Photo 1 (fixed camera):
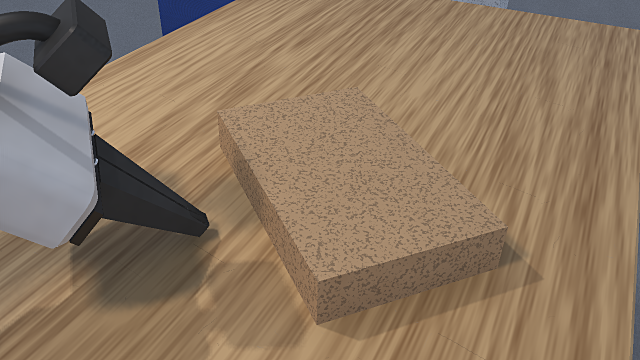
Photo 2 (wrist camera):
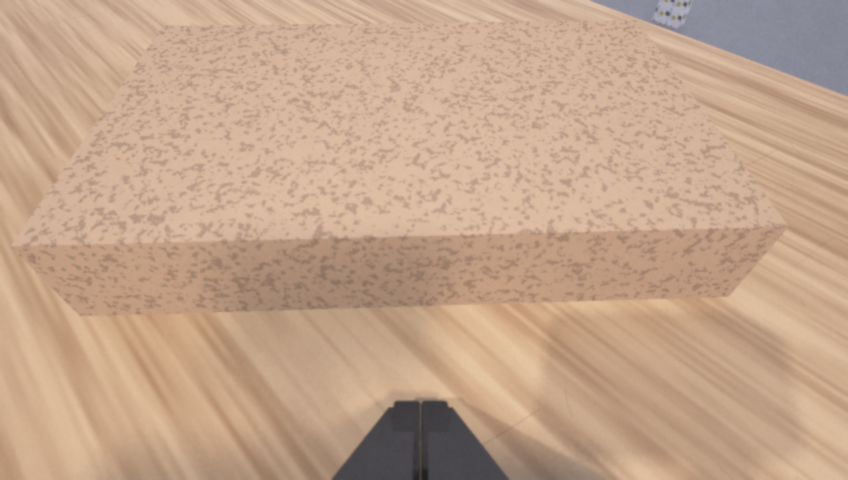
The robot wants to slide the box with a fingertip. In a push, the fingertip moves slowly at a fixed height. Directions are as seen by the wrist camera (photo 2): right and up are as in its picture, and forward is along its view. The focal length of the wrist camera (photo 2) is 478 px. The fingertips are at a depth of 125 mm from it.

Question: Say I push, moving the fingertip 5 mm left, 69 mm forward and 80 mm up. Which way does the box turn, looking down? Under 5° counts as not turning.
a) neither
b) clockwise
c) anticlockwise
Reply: a

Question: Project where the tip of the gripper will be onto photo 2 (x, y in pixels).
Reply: [408, 161]

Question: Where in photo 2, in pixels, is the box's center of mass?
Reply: [406, 142]
